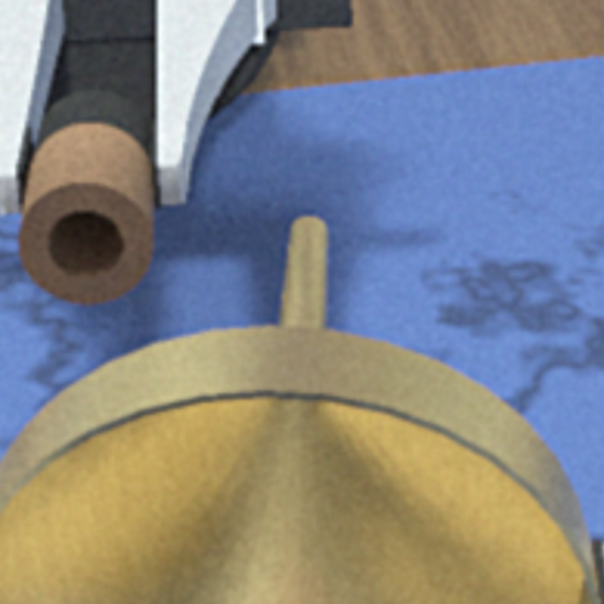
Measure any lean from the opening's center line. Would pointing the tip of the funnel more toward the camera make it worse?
Yes
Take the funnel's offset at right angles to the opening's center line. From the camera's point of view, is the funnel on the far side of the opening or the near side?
The near side
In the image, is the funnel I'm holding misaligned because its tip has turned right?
Yes
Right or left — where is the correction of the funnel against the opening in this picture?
Left
